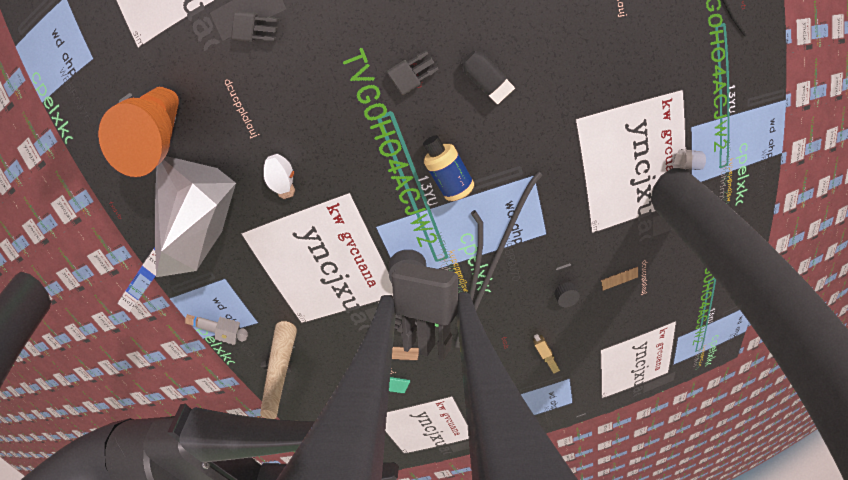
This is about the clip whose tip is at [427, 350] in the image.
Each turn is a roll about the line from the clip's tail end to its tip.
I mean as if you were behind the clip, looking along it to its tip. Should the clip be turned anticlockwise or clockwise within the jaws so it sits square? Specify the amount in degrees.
24° anticlockwise

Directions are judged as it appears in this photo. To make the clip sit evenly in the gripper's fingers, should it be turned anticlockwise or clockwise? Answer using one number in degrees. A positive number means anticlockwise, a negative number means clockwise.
+24
